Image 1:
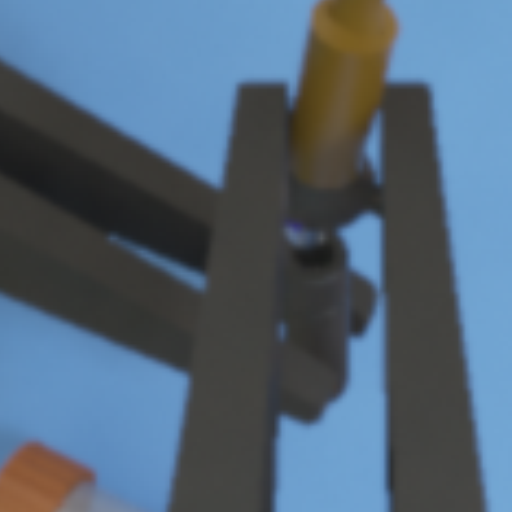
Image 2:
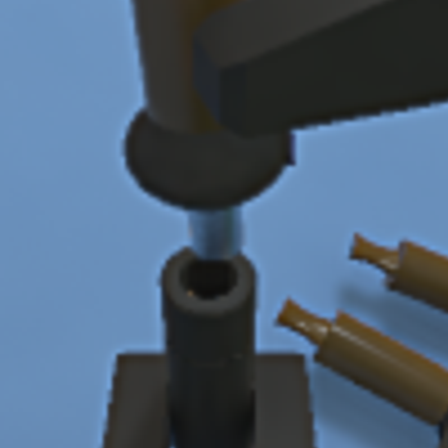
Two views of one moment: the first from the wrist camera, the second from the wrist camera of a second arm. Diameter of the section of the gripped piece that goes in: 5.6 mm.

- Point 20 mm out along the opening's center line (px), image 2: x=205, y=141
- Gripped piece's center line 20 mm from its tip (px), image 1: x=326, y=144
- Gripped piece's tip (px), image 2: x=217, y=243
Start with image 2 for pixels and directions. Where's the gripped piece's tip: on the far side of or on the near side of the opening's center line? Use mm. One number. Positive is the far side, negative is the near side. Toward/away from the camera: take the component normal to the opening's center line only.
-1
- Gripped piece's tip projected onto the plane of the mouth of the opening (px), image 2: x=218, y=280
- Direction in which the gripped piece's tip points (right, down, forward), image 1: [-0.14, 0.74, 0.66]
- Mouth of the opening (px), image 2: x=208, y=276
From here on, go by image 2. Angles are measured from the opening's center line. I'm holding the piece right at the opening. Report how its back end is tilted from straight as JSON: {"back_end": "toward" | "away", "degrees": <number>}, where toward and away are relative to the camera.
{"back_end": "away", "degrees": 8.4}
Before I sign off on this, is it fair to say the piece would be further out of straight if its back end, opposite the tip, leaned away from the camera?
Yes
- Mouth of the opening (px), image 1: x=313, y=251
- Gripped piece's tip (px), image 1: x=306, y=231
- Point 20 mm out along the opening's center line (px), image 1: x=310, y=167
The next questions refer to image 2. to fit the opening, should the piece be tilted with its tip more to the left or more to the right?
left
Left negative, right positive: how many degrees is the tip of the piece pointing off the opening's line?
3.9°
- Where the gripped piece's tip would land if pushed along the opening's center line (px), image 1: x=307, y=255
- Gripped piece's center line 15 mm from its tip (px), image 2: x=205, y=123
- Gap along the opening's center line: 6 mm
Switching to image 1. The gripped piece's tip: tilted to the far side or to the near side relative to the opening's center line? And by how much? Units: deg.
0.4 degrees to the far side
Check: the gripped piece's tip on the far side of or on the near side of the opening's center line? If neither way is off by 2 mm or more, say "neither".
neither
